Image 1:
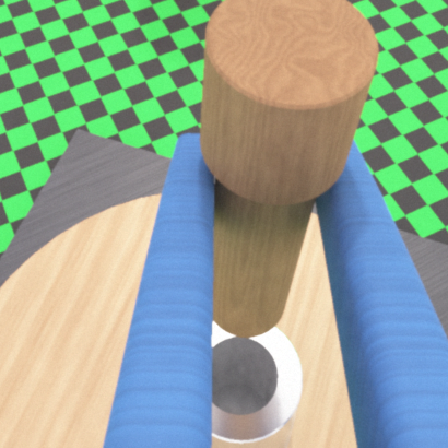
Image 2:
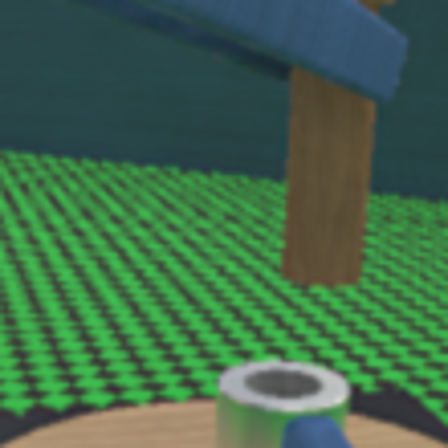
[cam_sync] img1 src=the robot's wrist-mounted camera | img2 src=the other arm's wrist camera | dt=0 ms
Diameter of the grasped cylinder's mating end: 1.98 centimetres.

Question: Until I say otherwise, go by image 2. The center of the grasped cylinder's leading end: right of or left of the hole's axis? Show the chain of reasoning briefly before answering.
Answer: Tip at (320,275), hole at (283,383)
Gap along the axis ≈ 26.6 mm
Pushed straight in, it lands at (314,377)
Its miss has a component of 30.0 px right
Scale that way ≈ 3.97 px/mm
Offset = 30.0 / 3.97 = 7.6 mm
=> right
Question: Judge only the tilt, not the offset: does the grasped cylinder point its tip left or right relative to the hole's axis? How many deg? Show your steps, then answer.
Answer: Tip at (320,275)
30 mm back along its center line: (329,153)
If it were straight, that would be at (326,152)
The difference has a component of 3.8 px right
At about 4.18 px/mm, that's 3.8 / 4.18 = 0.9 mm
Its tail end leans asin(0.9 / 30) = 2° that way, so its tip points left
=> left, 2°
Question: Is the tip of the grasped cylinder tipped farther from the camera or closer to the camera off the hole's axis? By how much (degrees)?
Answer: farther, 2°
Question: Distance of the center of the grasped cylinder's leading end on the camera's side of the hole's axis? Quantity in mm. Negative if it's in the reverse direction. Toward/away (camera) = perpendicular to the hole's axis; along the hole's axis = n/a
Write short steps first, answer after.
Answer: Image 2: tip at (320,275), hole at (283,383)
Image 1: tip at (245,297), hole at (239,374)
Let g be the gap along the axis, d the offset away from image 2's camera, and s the offset to the right in image 2
s ≈ 7.5 mm
In image 2 it looks 26.7 mm out along the axis: 0.94 g + 0.35 d - 0.01 s = 26.7
In image 1 it looks 0.0 mm across the axis (right is positive): -0.81 d + 0.58 s = 0.0
Solving: g = 26.5 mm, d = 5.4 mm
=> -5.4
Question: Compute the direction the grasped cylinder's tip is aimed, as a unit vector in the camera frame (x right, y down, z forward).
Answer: [0.02, 0.94, 0.34]
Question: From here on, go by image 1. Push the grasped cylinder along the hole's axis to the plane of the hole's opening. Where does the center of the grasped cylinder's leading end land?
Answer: (242,339)
